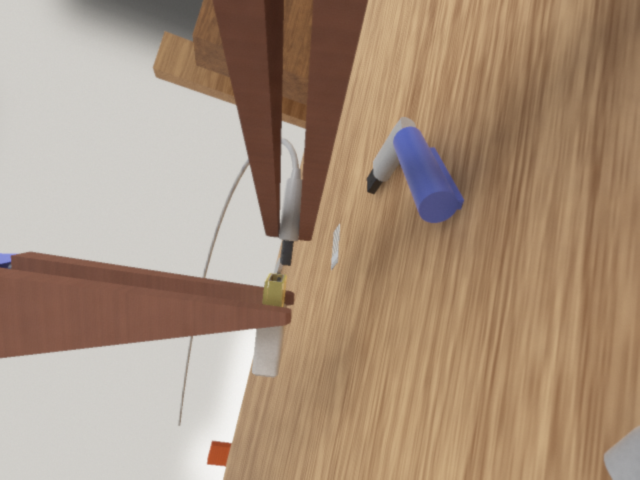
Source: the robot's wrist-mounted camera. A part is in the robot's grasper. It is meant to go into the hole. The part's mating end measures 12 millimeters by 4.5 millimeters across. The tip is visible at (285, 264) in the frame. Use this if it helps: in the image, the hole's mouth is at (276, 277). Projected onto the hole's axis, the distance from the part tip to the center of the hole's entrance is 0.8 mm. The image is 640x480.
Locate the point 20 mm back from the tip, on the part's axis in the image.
(290, 224)

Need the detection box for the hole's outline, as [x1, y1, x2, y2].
[269, 273, 283, 281]

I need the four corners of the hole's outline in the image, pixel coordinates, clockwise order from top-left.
(272, 273), (283, 275), (280, 281), (269, 280)

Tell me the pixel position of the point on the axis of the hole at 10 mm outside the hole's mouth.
(278, 254)

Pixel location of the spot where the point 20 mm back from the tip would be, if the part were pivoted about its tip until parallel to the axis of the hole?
(289, 224)

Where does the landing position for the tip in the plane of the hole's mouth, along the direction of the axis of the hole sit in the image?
(284, 265)

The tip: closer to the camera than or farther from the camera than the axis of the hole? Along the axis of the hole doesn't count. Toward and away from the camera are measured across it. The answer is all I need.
Farther

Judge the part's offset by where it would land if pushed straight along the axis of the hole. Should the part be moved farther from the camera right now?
No

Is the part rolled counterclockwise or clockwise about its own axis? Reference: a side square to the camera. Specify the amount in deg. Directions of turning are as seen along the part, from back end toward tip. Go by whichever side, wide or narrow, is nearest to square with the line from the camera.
6.3° counterclockwise

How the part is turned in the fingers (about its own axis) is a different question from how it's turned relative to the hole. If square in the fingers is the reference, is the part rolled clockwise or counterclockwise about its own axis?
Counterclockwise

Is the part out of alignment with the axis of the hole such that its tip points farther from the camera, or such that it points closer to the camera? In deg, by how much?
6.0° closer

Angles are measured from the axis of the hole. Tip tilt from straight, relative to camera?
6.0° toward the camera.

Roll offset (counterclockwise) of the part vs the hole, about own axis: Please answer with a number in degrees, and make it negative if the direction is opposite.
+9.3

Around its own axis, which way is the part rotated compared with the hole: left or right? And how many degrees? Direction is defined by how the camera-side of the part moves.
9.3° right

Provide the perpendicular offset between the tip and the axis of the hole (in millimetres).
26.2
